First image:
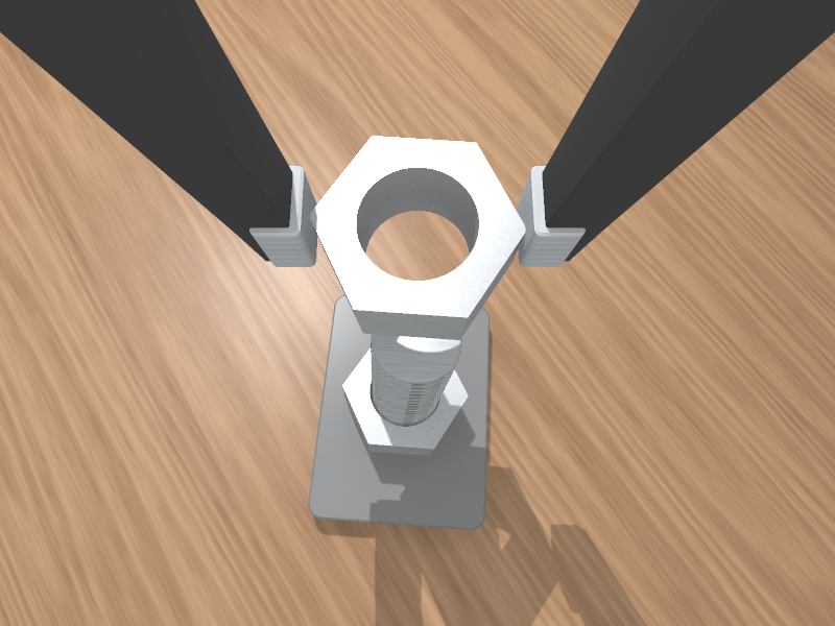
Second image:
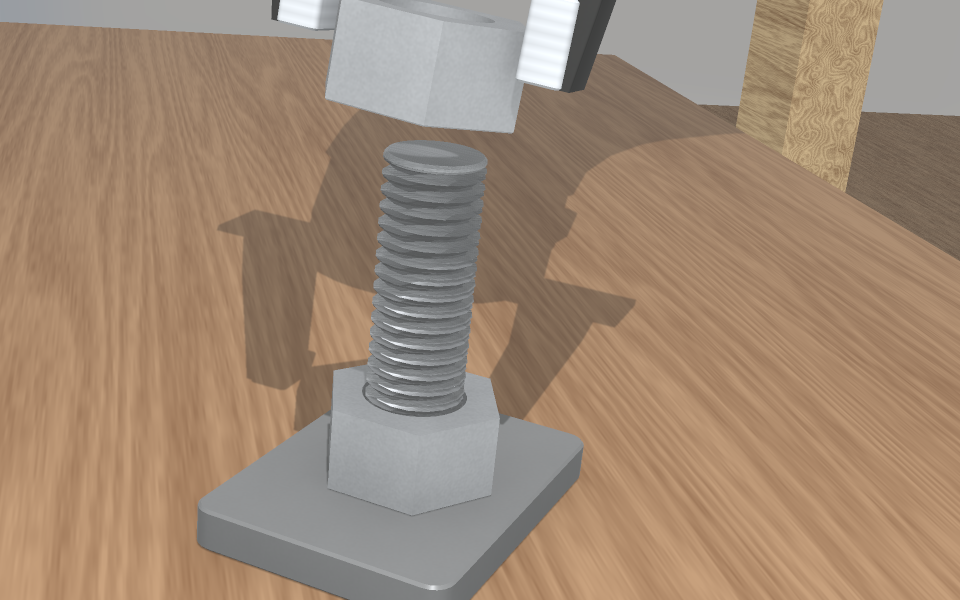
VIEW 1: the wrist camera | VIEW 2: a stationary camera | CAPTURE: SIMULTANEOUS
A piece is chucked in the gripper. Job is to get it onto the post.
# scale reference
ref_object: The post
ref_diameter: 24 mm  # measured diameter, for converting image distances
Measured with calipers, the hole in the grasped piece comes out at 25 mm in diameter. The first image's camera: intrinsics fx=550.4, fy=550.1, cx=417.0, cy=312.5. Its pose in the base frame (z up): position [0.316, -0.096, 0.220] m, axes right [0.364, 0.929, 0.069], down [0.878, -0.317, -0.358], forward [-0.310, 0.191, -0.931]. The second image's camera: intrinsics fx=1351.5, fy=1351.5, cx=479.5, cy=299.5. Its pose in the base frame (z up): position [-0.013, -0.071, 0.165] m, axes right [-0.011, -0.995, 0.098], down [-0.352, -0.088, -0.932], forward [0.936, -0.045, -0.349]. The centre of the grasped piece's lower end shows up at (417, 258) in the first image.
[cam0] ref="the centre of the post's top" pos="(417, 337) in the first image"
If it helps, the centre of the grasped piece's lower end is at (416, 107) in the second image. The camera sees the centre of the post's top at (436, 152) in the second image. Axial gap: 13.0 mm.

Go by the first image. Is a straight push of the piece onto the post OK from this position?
Not yet. Tilt the piece's tail end 3° right and 6° away from the camera, pivoting on its bottom. Move the piece 3.3 mm right and 15.1 mm towards the camera. Then push it straight on.
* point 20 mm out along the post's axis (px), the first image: (423, 308)
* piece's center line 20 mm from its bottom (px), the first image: (417, 223)
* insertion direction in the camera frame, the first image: [-0.07, 0.36, 0.93]
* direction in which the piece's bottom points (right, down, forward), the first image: [0.00, 0.26, 0.96]
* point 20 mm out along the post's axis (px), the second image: (444, 63)
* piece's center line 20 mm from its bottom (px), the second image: (434, 11)
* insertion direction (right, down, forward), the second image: [-0.10, 0.93, 0.35]
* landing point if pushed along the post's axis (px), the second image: (411, 168)
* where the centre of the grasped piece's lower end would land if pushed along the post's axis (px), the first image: (414, 281)

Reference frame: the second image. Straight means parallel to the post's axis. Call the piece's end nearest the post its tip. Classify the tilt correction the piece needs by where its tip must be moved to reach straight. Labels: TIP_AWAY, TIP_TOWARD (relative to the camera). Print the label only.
TIP_AWAY

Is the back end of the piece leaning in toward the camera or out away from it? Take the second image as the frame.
away
